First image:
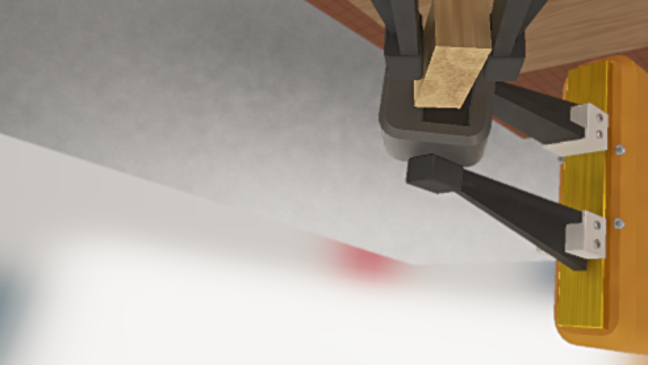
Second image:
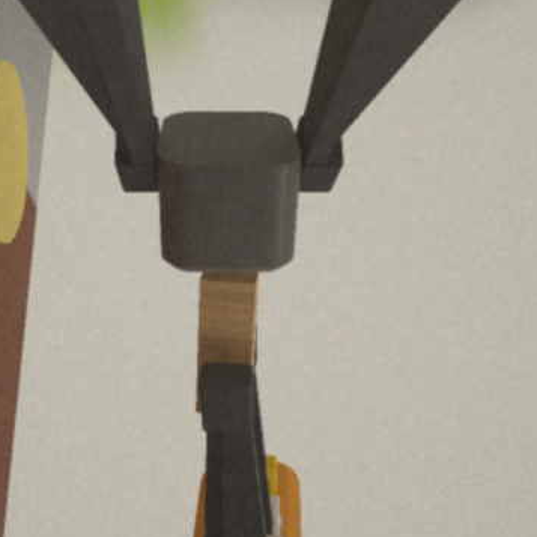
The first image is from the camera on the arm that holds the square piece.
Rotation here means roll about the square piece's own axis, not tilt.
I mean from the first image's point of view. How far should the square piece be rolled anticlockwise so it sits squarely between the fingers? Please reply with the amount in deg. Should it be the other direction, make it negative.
-3

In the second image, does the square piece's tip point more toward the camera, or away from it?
toward

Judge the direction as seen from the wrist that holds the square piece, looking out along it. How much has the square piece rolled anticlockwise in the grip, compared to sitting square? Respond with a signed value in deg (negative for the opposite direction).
3

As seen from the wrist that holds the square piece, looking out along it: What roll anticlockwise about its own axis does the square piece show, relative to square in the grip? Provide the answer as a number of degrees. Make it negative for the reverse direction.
3
